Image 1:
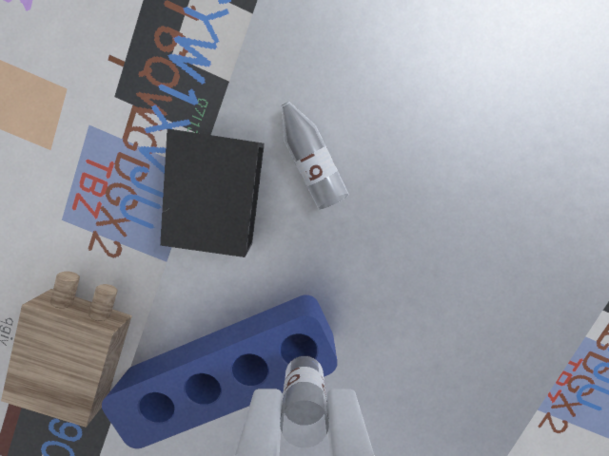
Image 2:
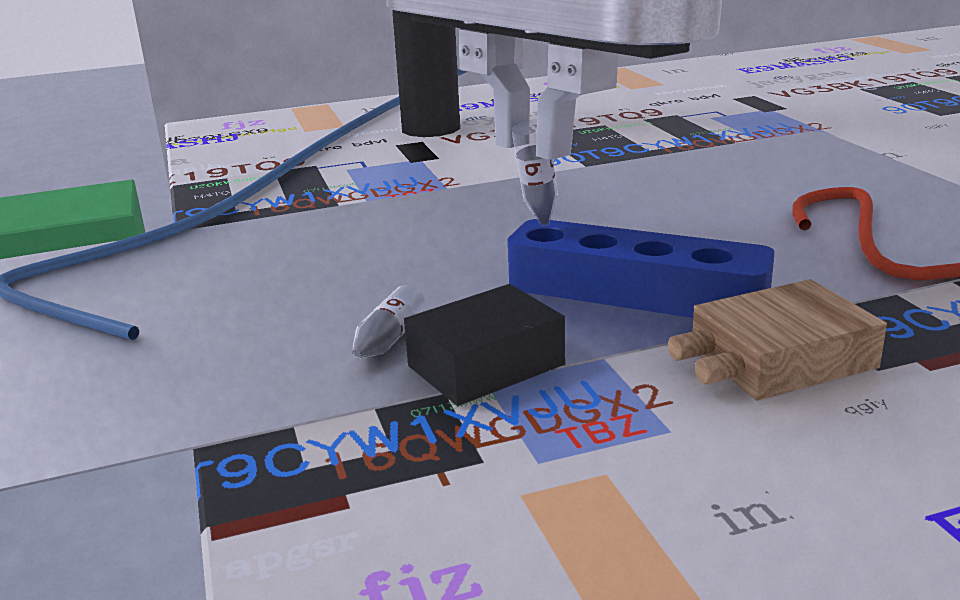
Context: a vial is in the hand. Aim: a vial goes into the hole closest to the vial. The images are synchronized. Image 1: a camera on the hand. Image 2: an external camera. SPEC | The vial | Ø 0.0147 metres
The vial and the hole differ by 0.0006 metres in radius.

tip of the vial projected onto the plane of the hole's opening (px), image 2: (545, 231)

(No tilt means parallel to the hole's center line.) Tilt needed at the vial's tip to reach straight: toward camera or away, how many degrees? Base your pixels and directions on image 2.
Toward, 7°

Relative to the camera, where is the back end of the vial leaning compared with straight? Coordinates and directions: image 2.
Toward the camera
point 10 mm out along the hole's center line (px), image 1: (298, 365)
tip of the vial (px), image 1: (304, 360)
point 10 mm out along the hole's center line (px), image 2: (545, 212)
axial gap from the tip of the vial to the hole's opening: 3.1 mm

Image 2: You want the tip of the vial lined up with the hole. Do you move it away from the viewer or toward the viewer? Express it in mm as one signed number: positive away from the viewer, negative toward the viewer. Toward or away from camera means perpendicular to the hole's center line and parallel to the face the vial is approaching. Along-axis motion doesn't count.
-3.4

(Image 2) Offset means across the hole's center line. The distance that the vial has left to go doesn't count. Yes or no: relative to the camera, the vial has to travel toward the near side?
Yes
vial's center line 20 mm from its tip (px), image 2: (538, 182)

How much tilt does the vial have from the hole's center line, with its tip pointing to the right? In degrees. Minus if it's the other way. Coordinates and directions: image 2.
7

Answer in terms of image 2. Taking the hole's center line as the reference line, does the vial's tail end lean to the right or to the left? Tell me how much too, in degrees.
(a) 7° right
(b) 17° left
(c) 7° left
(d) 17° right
c
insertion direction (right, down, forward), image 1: [0.00, -0.22, 0.98]
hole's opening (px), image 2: (545, 234)
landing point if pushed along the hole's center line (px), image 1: (304, 356)
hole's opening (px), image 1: (298, 351)
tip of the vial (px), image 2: (545, 224)
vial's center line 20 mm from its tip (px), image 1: (304, 383)

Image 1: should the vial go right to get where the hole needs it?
no

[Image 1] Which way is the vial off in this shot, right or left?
It's off to the right.
